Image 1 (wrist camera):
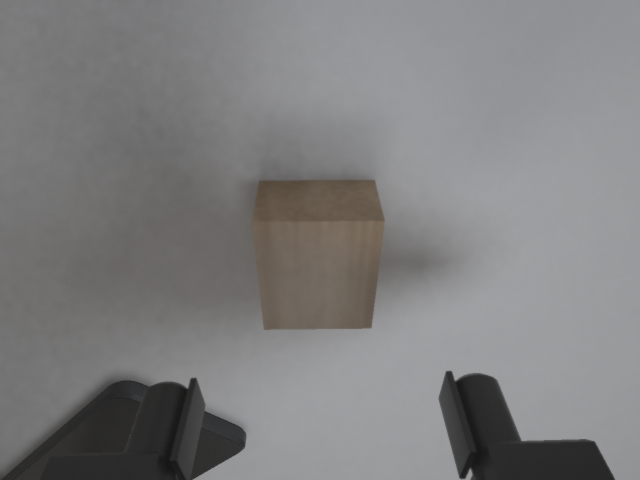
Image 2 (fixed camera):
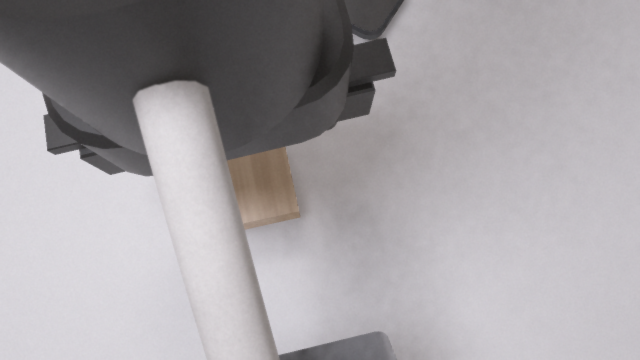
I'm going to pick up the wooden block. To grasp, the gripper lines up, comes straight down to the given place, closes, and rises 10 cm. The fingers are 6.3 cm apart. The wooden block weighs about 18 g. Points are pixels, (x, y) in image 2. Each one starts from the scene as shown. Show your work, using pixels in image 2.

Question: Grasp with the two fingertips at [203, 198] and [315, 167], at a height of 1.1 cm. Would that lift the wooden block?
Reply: Way in: clear.
The fingers overlap it by 1.0 cm from their tips.
Width at the pads: 3.4 cm
Once gripped, the pads press on it head-on.
Weight: about 18 g
Center of mass: [261, 184], 0.1 cm horizontally from the middle of where it's gripped
The pads can hold that.
Answer: Yes

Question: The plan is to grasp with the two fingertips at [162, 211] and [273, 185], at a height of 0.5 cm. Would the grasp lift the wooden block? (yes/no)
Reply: Way in: a finger hits the wooden block at [290, 171].
Answer: no

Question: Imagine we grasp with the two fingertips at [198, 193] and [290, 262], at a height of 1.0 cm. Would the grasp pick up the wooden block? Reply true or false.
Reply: Way in: clear.
The fingers overlap it by 1.1 cm from their tips.
They meet a corner or a slope.
That's too steep for friction to hold.
Answer: false

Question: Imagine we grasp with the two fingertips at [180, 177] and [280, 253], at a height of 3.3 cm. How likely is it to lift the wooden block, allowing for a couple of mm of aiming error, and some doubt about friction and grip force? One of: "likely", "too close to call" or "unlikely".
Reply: Way in: clear.
Between the pads: nothing. They close 1.2 cm short of it.
Answer: unlikely

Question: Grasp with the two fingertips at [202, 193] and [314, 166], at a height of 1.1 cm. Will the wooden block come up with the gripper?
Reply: Way in: clear.
The fingers overlap it by 1.0 cm from their tips.
Width at the pads: 3.3 cm
Once gripped, the pads press on it head-on.
Weight: about 18 g
Center of mass: [261, 184], 0.3 cm horizontally from the middle of where it's gripped
The pads can hold that.
Answer: Yes.

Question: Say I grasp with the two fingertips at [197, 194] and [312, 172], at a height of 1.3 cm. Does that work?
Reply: Way in: clear.
The fingers overlap it by 0.8 cm from their tips.
Width at the pads: 3.3 cm
Once gripped, the pads press on it head-on.
Weight: about 18 g
Center of mass: [261, 184], 0.0 cm horizontally from the middle of where it's gripped
The pads can hold that.
Answer: Yes
